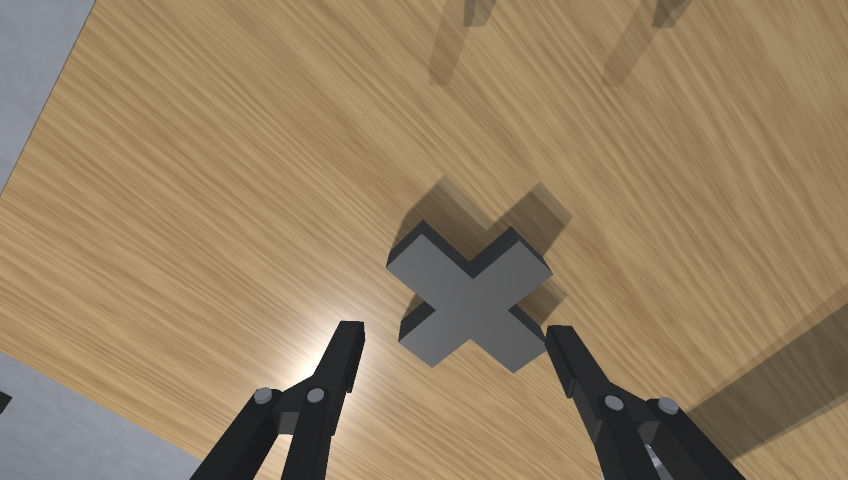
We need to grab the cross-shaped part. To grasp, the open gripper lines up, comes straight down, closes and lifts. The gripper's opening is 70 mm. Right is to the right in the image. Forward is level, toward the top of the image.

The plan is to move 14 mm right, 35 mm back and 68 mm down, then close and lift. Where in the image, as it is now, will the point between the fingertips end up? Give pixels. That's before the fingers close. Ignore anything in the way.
(470, 306)

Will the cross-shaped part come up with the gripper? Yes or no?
Yes

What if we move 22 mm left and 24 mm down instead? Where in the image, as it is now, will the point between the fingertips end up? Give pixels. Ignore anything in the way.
(404, 297)

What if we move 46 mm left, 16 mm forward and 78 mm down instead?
(367, 220)
